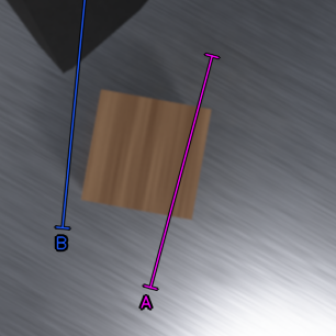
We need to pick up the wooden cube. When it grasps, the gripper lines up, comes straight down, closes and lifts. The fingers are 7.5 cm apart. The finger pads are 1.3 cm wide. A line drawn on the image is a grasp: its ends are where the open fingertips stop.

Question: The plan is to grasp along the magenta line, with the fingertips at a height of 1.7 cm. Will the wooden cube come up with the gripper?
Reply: Yes
